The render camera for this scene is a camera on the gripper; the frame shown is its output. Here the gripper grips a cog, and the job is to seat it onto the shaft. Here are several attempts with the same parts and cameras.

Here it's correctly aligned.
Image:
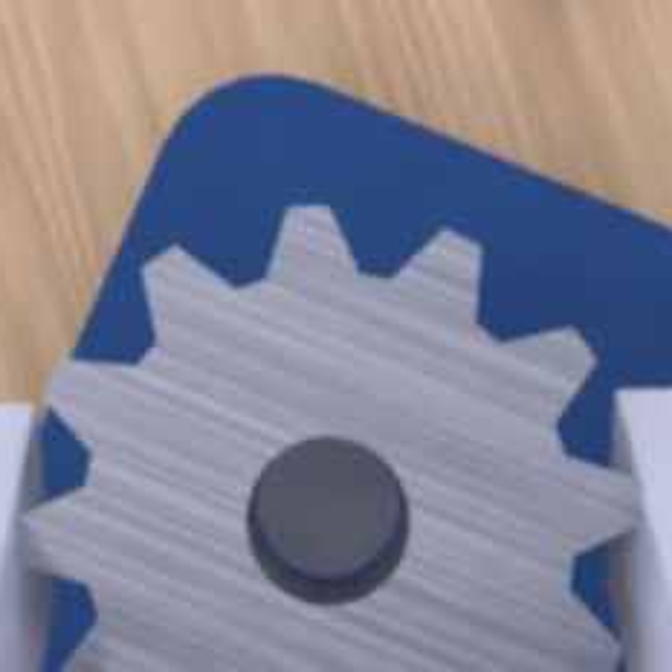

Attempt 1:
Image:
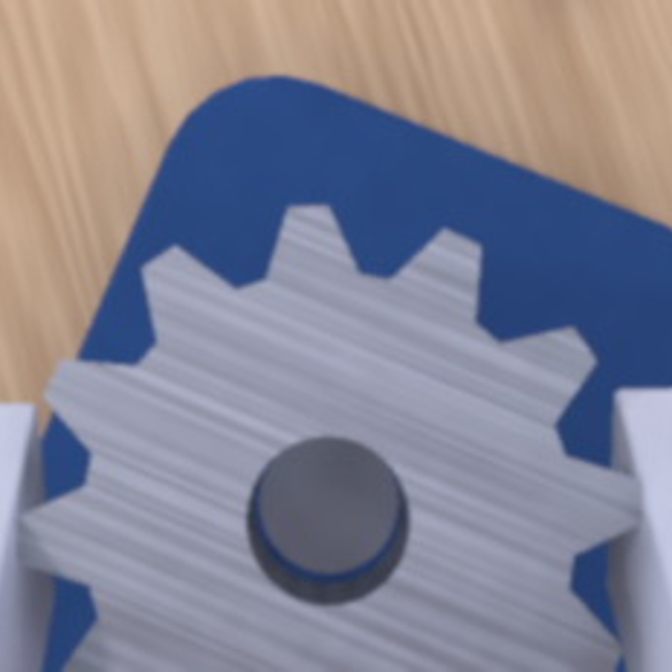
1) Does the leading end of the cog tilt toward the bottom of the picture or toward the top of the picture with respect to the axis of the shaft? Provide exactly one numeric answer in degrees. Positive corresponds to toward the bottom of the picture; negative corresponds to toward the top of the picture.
0
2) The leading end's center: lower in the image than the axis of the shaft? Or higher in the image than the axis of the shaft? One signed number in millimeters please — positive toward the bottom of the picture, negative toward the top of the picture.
0.1

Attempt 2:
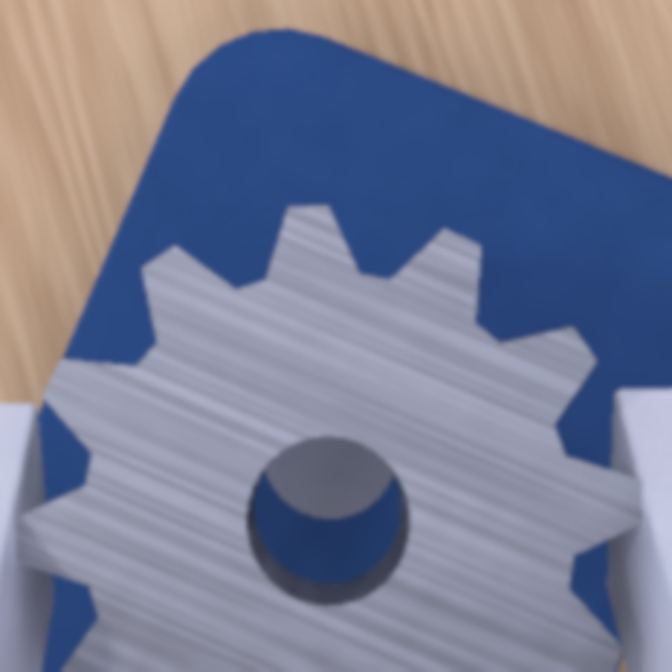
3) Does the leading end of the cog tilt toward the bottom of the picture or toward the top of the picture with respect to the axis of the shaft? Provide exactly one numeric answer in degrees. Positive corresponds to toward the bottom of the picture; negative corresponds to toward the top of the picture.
1
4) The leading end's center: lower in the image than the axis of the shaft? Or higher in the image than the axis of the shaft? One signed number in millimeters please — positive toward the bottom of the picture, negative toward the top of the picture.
4.5

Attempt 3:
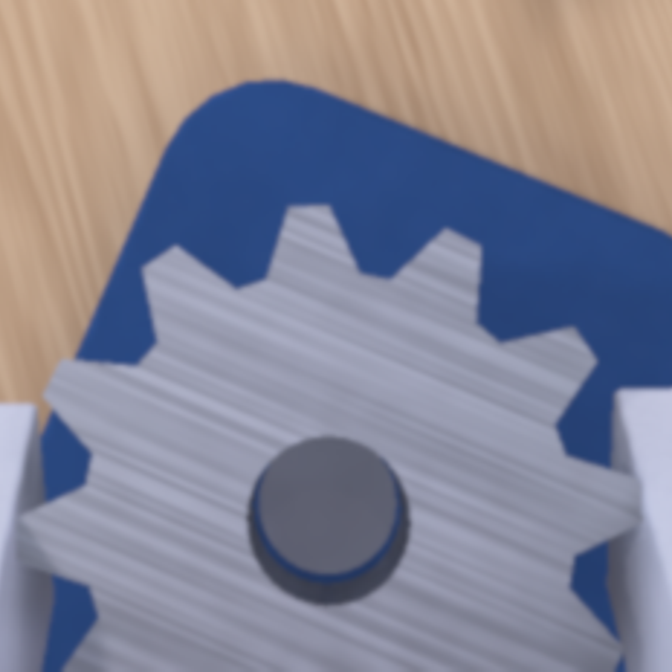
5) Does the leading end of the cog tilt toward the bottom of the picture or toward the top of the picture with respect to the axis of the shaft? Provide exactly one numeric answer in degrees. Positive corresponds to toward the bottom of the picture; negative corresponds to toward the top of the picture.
0
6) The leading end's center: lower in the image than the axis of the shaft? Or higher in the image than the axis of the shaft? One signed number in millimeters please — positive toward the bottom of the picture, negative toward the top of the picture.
-0.1
